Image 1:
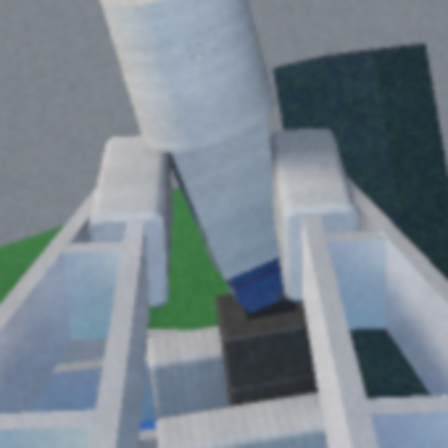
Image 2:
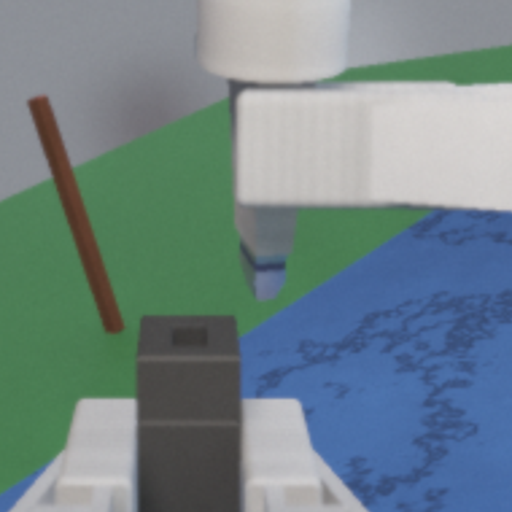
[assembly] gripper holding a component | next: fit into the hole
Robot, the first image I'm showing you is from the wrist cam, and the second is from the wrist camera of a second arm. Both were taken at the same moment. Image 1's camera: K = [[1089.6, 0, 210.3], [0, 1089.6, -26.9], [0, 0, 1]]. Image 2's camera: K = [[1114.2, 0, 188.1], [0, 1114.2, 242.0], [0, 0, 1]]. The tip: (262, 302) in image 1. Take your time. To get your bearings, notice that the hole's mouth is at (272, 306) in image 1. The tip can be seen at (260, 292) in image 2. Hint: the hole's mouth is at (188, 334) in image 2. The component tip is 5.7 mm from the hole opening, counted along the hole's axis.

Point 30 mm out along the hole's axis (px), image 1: (247, 98)
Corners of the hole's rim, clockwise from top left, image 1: (245, 304), (295, 295), (300, 309), (249, 318)
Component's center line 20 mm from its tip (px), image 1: (221, 162)
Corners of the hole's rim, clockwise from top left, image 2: (173, 324), (203, 324), (204, 344), (172, 344)
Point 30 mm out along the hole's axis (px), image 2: (188, 68)
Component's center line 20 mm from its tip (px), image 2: (267, 117)
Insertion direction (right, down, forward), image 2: [0.00, 0.97, 0.26]
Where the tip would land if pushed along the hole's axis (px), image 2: (259, 340)
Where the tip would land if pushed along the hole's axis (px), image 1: (267, 342)
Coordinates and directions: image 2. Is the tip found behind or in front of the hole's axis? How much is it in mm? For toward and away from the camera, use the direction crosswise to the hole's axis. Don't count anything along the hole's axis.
In front, 2 mm
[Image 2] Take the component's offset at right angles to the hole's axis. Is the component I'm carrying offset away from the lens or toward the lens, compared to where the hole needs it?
It's offset toward the lens.
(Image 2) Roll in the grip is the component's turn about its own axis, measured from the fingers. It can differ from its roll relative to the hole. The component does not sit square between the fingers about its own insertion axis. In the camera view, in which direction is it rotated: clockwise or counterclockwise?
Counterclockwise
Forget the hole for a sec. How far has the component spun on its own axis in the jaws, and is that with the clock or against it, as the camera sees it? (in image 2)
19.2 degrees against the clock
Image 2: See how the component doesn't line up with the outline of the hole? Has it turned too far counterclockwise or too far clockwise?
counterclockwise
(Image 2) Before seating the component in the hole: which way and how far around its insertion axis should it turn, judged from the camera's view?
clockwise 12.5°
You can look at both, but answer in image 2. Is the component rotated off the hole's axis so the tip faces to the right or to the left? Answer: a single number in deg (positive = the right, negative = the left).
-0.9
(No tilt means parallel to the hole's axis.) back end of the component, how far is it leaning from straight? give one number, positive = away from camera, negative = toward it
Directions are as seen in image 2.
-8.1°
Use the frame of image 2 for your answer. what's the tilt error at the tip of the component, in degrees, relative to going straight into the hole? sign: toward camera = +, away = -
-8.1°
